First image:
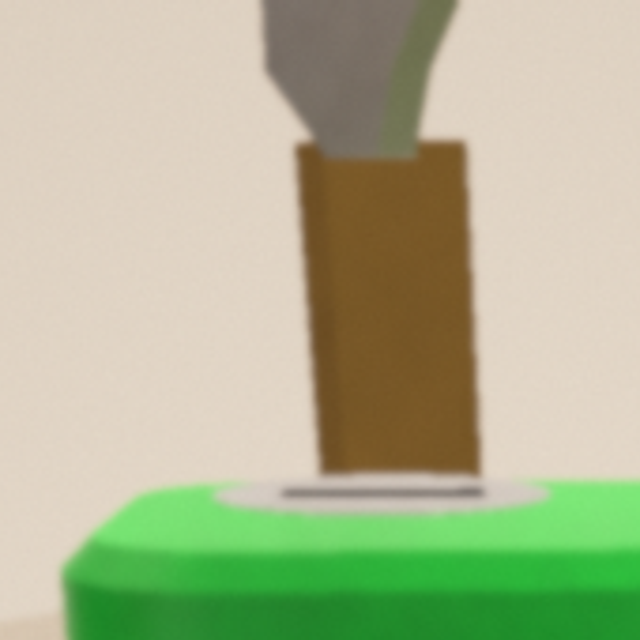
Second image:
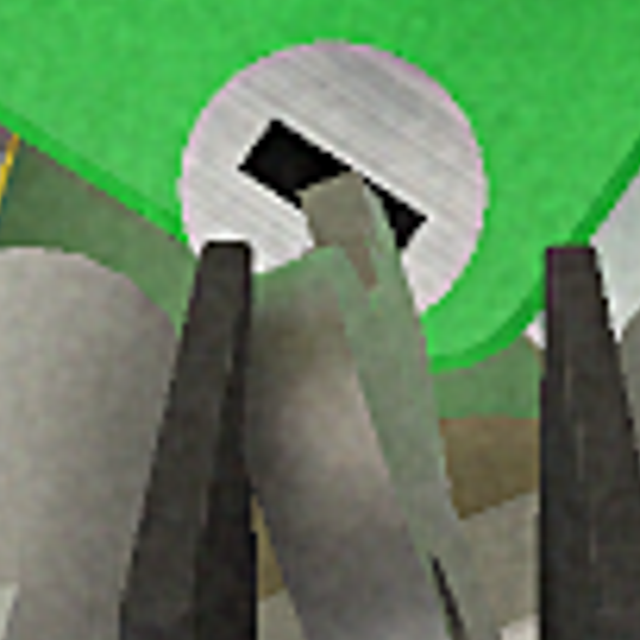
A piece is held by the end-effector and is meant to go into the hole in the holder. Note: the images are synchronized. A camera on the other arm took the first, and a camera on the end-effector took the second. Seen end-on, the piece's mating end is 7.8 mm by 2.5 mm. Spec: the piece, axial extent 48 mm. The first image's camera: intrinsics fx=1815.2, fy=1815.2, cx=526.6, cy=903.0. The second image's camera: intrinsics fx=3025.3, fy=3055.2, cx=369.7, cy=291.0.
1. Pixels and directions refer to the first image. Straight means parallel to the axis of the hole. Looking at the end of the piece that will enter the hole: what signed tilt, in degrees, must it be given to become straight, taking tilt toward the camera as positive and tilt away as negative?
2°
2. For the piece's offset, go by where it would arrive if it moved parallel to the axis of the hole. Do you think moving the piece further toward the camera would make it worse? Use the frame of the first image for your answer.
Yes
